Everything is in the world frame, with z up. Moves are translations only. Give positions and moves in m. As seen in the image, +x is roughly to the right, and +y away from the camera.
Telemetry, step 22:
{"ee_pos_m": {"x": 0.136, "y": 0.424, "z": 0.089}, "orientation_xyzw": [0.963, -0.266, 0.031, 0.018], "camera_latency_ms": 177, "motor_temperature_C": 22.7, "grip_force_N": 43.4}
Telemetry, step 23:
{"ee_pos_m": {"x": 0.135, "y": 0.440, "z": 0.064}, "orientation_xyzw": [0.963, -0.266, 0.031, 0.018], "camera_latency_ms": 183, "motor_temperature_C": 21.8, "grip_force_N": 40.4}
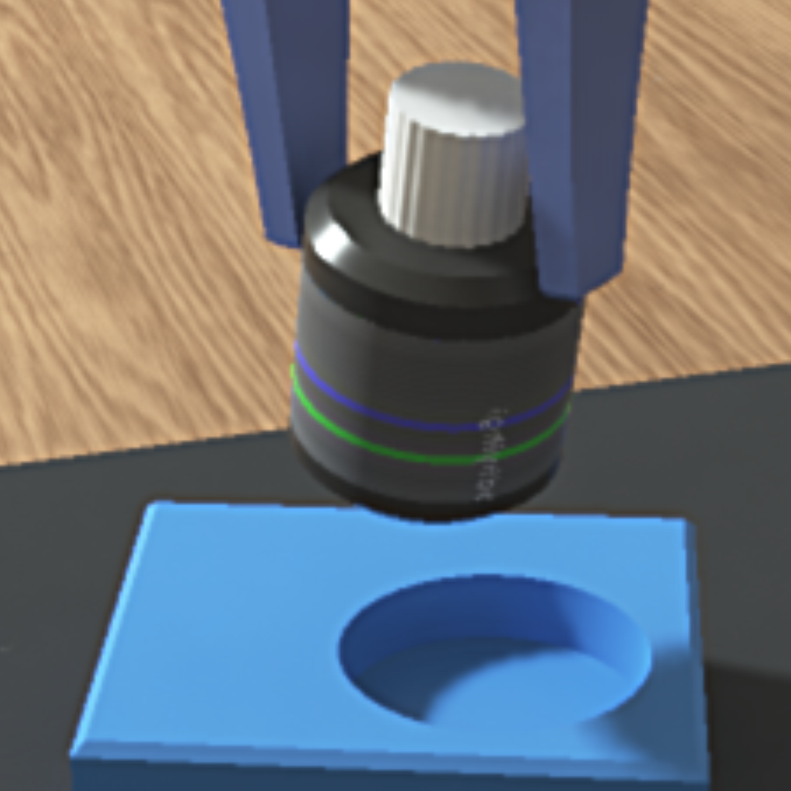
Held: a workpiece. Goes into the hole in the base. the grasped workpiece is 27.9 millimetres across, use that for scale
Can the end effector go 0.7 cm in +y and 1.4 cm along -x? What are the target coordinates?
{"x": 0.121, "y": 0.447, "z": 0.064}

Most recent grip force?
40.4 N

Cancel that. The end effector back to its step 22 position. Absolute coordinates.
{"x": 0.136, "y": 0.424, "z": 0.089}
